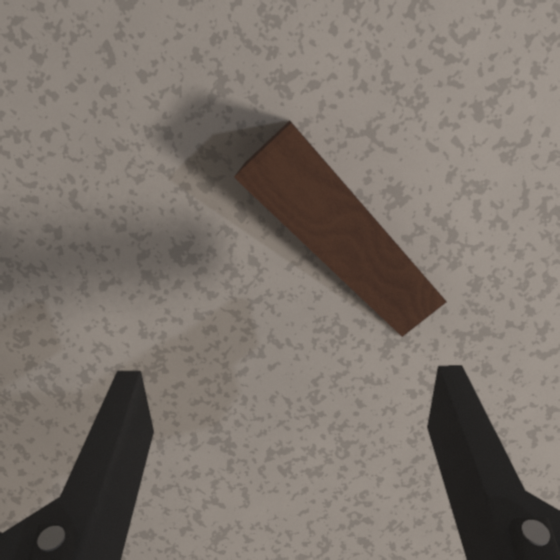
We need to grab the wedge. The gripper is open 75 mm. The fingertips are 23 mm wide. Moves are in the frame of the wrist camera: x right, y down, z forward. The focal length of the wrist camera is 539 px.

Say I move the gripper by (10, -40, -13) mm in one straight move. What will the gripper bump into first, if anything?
Nothing
